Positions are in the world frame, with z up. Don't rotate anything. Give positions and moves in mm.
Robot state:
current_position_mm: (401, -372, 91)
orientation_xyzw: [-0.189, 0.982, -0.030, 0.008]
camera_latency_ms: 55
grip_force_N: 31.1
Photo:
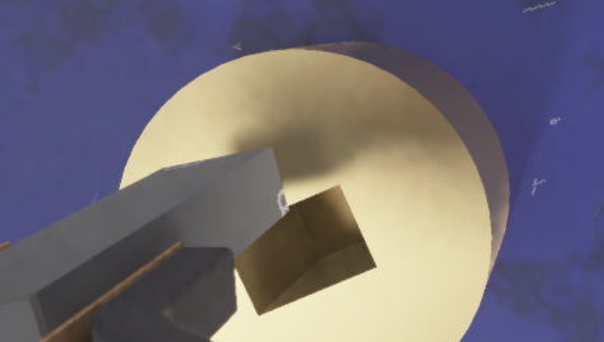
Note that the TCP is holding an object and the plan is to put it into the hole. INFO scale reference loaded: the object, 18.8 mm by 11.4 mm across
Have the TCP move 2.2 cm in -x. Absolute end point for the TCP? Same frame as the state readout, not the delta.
(379, -372, 91)
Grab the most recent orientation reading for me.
[-0.189, 0.982, -0.030, 0.008]
